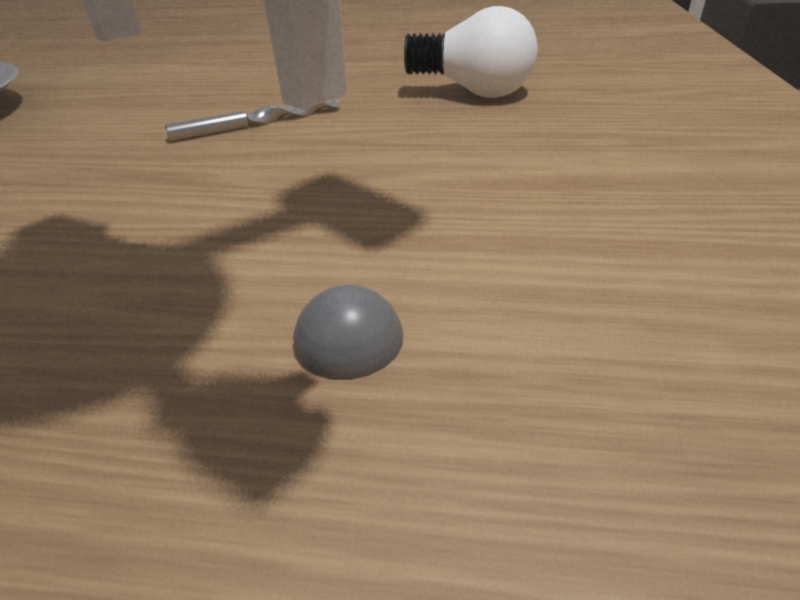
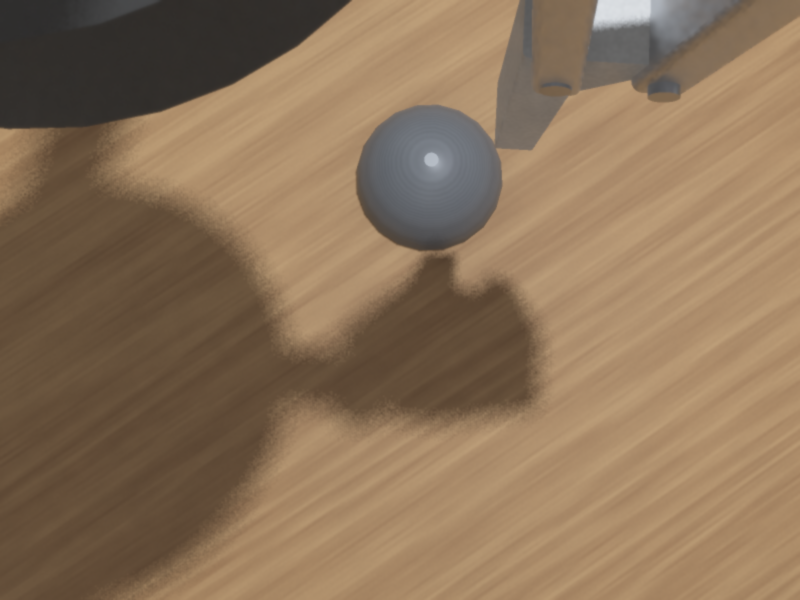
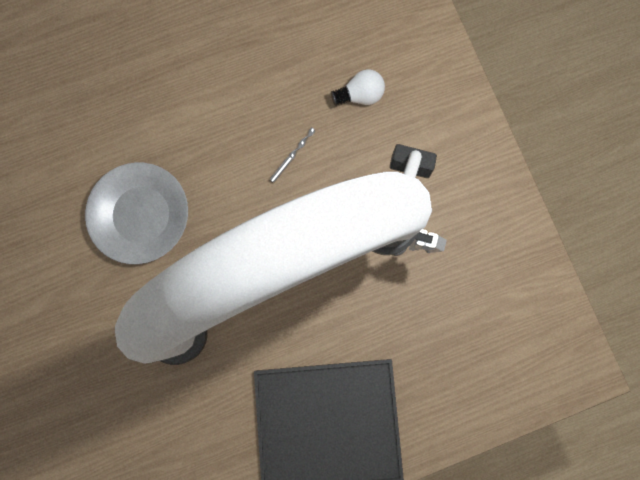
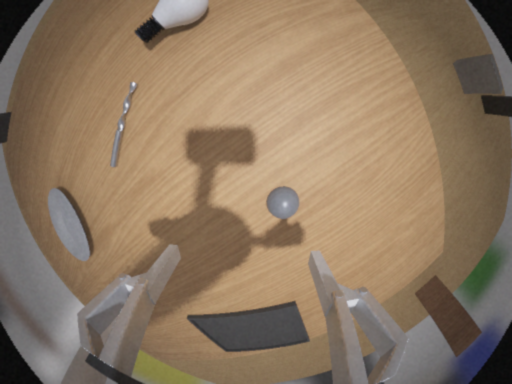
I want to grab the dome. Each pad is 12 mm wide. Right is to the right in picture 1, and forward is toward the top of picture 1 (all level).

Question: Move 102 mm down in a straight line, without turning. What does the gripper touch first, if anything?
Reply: The dome
